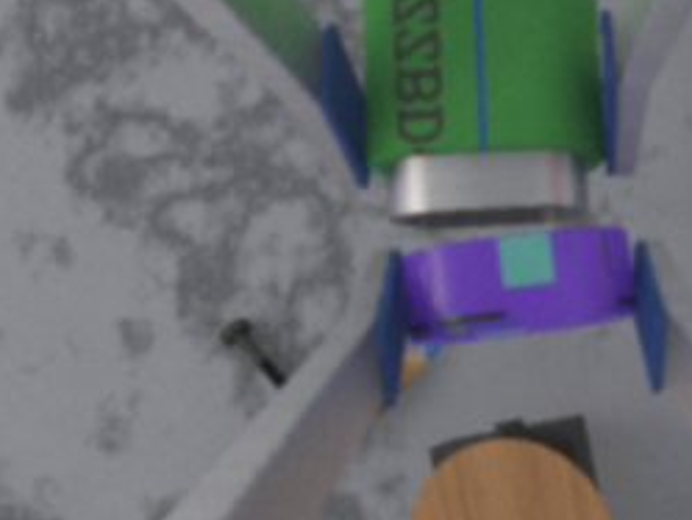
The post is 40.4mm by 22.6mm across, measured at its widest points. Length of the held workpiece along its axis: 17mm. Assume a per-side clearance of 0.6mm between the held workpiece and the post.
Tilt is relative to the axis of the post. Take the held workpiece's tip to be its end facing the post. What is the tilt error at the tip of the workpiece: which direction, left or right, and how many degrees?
Left, 4.8°
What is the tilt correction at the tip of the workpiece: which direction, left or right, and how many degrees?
Right, 4.8°
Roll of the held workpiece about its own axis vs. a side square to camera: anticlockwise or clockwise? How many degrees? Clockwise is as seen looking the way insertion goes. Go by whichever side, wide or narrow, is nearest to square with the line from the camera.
0.5° clockwise
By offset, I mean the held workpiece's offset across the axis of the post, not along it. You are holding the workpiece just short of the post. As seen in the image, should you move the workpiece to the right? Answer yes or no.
No
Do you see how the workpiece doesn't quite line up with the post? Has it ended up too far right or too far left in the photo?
It's ended up too far right.
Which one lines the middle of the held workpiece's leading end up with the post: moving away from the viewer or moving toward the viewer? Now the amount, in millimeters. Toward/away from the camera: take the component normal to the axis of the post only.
Hard to tell from this view: probably between 5.0 mm toward and 9.0 mm away. I'd look again from closer, or from another side.
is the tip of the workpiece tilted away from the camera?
yes
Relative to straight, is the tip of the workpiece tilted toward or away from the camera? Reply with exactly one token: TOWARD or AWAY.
AWAY
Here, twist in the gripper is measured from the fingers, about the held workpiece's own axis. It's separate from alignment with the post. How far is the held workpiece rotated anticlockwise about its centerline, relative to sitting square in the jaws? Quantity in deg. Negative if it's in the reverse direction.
0.1
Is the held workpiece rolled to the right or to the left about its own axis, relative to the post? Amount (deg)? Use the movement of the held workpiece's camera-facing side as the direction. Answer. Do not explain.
4.6° right
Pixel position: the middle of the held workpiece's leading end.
[515, 247]
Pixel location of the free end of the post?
[490, 218]
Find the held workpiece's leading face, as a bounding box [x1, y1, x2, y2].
[400, 225, 627, 266]
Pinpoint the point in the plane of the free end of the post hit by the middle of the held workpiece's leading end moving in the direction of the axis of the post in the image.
[514, 215]
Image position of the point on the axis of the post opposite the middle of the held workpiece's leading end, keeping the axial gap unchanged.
[491, 249]
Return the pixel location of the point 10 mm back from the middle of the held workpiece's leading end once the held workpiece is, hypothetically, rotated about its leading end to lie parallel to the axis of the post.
[517, 296]
